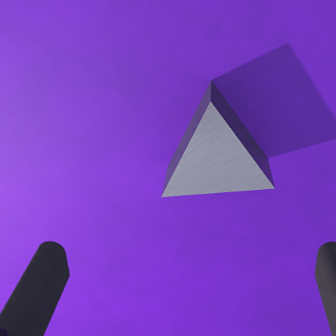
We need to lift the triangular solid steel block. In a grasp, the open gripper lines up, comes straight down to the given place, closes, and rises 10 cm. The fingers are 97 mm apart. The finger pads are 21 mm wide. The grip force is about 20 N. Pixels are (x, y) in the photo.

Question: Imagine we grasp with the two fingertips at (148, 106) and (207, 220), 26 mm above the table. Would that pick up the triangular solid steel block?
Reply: No
